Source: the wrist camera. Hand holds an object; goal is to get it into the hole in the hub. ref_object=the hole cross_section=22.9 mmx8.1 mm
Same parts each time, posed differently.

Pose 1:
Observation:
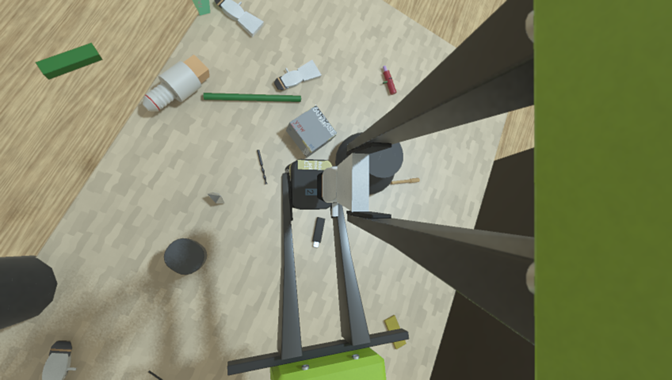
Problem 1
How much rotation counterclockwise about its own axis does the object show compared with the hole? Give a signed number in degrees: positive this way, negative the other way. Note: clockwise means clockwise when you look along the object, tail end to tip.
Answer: 0
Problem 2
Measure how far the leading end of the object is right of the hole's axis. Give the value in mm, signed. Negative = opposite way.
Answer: -1.0
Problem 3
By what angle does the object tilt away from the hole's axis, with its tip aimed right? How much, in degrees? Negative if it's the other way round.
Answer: 0
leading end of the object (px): (323, 186)
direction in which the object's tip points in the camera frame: [-0.28, 0.01, 0.96]

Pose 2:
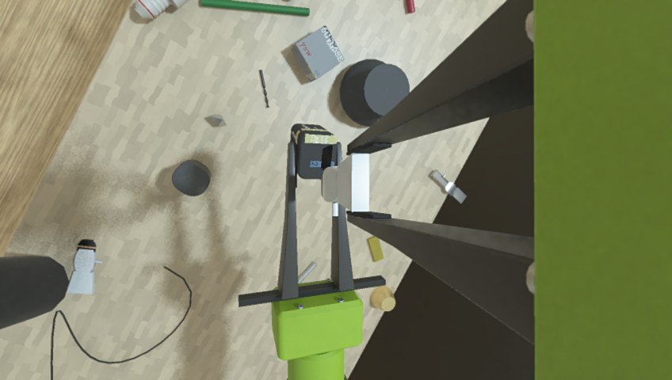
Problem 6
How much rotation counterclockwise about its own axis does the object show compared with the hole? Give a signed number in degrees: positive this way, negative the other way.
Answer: 0
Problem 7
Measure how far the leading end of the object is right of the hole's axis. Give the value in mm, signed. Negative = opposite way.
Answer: -9.2
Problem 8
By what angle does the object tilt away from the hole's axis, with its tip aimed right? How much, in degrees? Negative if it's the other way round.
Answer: -1
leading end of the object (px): (323, 185)
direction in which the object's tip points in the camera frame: [-0.28, 0.01, 0.96]

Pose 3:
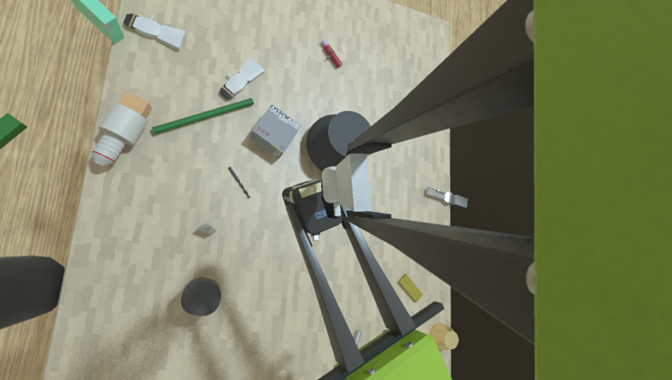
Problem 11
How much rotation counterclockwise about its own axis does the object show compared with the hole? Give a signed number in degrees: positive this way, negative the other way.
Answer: -14
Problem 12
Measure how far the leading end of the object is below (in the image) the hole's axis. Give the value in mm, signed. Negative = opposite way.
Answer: -14.1
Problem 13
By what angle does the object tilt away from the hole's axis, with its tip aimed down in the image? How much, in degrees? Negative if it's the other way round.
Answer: 0
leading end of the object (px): (323, 185)
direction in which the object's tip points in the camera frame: [-0.28, 0.01, 0.96]

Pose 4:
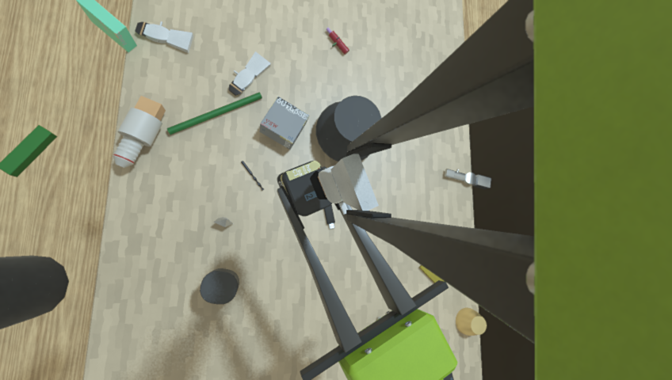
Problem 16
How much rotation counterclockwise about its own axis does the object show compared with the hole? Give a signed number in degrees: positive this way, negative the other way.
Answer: 0
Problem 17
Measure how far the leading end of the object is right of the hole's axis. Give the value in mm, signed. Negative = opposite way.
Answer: +0.4
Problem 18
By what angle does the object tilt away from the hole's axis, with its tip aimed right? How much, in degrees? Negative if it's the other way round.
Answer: 0
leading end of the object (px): (322, 185)
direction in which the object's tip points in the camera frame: [-0.29, 0.01, 0.96]

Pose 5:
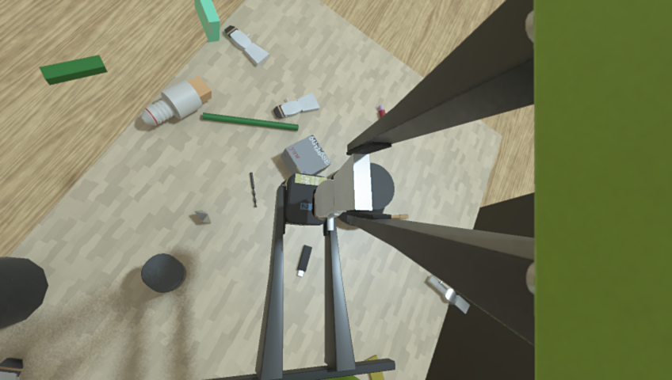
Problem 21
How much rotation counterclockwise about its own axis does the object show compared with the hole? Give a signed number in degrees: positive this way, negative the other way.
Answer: +4
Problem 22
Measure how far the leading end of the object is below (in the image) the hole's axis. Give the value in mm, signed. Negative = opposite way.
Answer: +2.9
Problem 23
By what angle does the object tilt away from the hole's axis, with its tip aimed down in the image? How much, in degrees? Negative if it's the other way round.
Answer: +6
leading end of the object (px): (314, 206)
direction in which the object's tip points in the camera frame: [-0.38, 0.22, 0.90]

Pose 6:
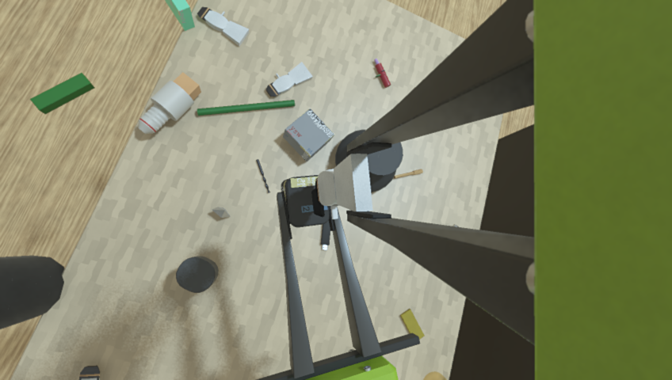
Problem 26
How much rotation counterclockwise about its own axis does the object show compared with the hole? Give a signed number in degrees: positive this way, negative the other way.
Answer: -1
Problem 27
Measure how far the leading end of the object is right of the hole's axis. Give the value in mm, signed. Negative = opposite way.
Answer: -1.2
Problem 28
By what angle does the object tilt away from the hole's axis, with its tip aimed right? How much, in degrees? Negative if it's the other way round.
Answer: -5
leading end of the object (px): (318, 190)
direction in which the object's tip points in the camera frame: [-0.34, 0.05, 0.94]

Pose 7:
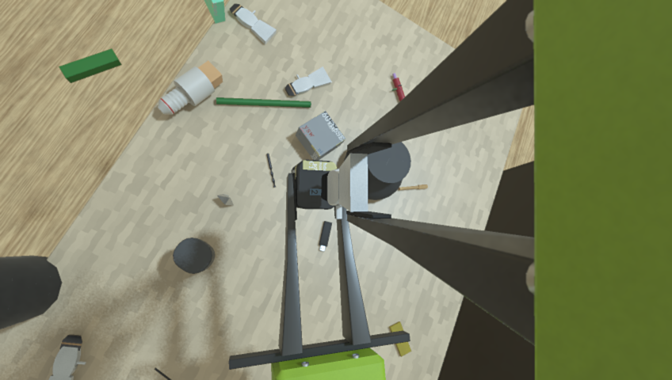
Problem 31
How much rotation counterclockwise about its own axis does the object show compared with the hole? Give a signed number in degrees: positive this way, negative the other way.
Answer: +2
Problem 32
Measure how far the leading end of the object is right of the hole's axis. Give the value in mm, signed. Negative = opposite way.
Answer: -0.4
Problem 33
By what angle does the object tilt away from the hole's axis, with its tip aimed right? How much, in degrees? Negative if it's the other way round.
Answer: +2
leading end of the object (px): (329, 189)
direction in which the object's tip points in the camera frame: [-0.22, 0.05, 0.98]

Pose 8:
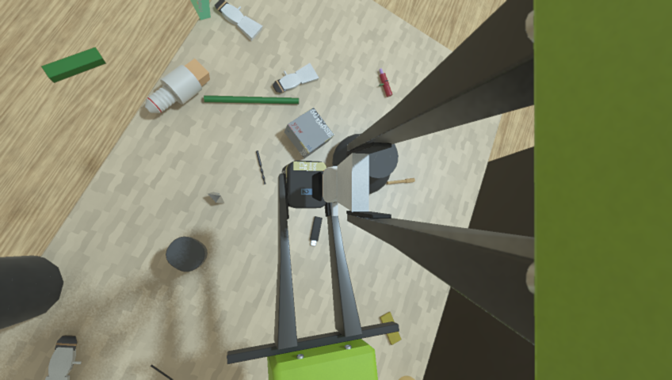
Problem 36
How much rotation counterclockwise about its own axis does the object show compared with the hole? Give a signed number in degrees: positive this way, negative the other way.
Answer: 0
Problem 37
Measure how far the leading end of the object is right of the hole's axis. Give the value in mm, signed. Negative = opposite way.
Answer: 0.0
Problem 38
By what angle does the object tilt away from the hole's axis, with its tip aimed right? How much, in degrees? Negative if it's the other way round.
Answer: 0
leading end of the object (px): (323, 185)
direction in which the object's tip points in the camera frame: [-0.28, 0.01, 0.96]
